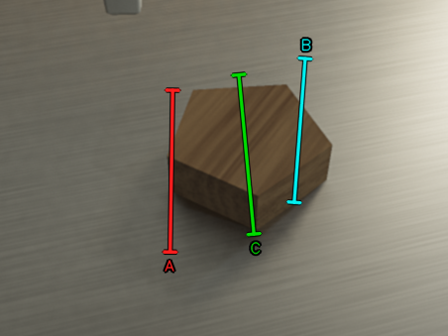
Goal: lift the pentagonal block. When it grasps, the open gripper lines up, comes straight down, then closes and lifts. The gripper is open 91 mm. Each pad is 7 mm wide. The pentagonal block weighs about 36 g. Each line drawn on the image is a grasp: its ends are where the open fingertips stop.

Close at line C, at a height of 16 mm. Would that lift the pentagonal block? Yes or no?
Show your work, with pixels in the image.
Open fingertips: (238, 74) and (253, 234)
Way in: clear.
The fingers overlap it by 5 mm from their tips.
Width at the pads: 62 mm
Once gripped, the pads press on it head-on.
Weight: about 36 g
Center of mass: (246, 149), 4 mm horizontally from the middle of where it's gripped
The pads can hold that.
Answer: Yes
